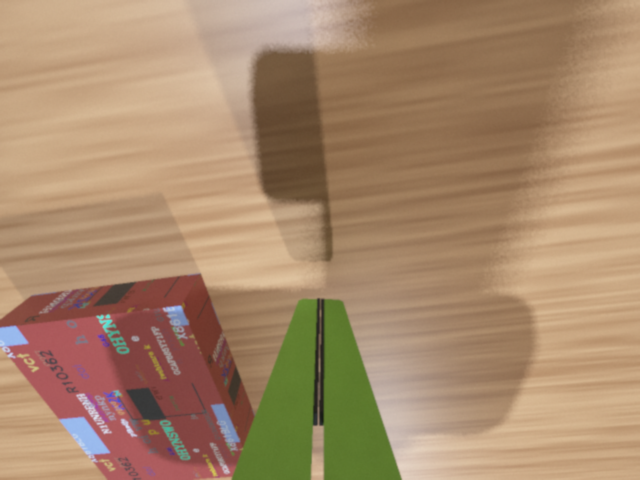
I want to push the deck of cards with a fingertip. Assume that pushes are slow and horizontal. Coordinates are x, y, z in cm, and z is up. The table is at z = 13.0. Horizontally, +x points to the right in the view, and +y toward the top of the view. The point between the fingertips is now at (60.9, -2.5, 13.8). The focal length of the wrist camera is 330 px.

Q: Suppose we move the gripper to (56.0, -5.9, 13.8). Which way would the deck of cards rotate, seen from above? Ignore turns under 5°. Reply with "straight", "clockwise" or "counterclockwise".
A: straight

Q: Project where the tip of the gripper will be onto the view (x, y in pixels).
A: (187, 375)

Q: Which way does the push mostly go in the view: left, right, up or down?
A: left

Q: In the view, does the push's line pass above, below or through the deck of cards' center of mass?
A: Through it
